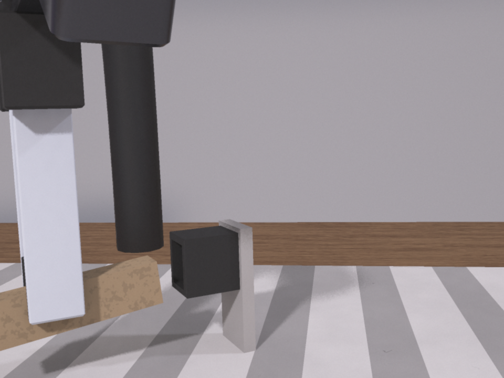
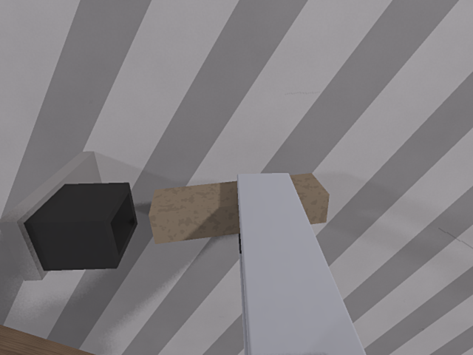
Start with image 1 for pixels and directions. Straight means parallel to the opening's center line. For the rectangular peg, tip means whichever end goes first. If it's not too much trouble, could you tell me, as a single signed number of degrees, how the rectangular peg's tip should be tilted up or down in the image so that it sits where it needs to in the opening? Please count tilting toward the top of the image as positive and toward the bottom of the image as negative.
-6.4°

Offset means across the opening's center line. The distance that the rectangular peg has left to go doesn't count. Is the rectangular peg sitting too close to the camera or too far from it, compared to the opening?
Too far

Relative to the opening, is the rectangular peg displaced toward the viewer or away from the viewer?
Away from the viewer

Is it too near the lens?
No

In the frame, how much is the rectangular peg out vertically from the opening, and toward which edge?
5.2 mm, toward the bottom edge

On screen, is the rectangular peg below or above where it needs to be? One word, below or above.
below

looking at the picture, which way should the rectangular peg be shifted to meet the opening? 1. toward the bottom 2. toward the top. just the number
2
